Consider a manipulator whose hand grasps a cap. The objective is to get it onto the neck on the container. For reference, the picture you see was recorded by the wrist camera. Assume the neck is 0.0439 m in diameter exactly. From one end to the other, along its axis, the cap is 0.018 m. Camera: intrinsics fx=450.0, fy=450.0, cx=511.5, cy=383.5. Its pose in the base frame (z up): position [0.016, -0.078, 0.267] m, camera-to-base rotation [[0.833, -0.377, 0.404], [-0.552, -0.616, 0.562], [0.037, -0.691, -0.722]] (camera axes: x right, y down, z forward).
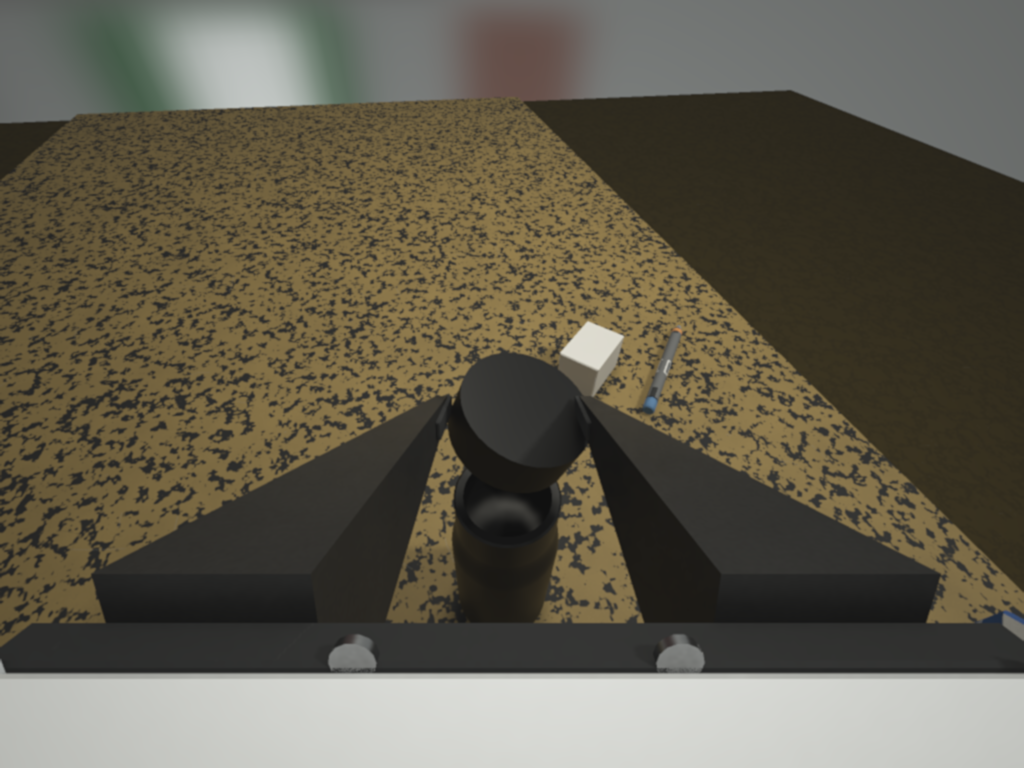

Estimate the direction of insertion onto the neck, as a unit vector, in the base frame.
[0.00, 0.00, -1.00]
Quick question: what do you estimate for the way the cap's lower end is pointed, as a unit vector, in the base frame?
[-0.22, 0.20, -0.95]
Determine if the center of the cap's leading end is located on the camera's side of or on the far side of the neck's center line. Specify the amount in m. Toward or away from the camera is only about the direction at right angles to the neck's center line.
0.0071 m to the far side
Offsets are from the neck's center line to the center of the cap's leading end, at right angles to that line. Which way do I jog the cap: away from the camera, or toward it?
toward
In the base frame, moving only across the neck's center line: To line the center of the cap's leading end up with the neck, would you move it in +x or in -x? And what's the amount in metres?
0.0041 m -x
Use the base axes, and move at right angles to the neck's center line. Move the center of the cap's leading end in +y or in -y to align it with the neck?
-y
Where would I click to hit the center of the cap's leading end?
[511, 433]
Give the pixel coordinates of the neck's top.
[507, 494]
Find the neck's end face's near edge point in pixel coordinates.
[504, 544]
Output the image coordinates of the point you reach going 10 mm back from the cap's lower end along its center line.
[520, 418]
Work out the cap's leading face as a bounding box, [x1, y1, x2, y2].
[447, 383, 570, 493]
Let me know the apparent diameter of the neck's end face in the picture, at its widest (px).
104
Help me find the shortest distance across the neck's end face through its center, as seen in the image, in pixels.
93
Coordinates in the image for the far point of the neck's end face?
[510, 451]
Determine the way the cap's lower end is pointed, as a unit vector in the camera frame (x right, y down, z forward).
[-0.33, 0.62, 0.71]
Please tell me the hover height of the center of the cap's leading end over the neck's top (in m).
0.0311
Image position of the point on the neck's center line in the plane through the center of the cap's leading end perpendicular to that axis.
[510, 449]
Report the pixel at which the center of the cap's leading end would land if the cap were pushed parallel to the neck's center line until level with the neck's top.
[508, 479]
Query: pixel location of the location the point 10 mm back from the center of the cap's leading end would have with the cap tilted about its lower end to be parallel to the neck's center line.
[512, 415]
